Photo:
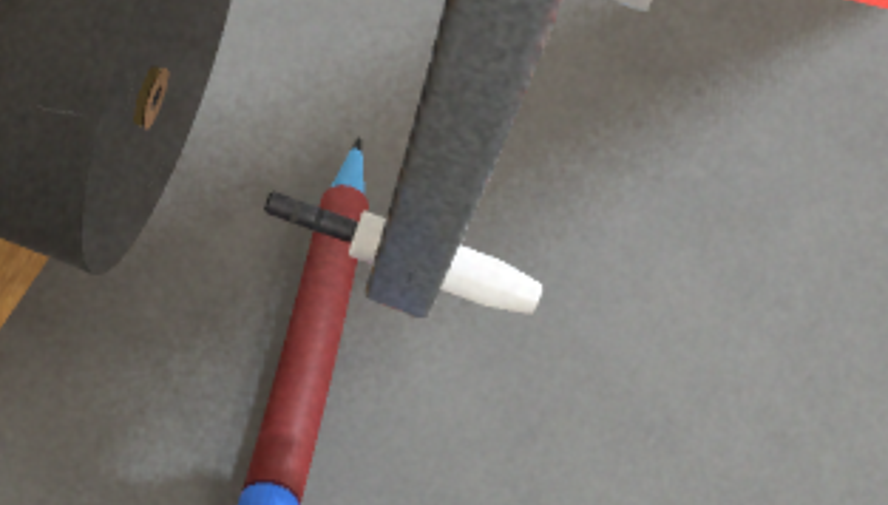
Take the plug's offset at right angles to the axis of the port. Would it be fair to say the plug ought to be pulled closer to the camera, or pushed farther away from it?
pulled

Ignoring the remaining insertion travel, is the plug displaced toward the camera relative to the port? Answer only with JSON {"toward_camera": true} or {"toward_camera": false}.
{"toward_camera": false}

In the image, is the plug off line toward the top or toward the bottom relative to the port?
Toward the bottom

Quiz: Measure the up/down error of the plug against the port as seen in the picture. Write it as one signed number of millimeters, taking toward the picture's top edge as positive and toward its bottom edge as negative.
-8.8 mm
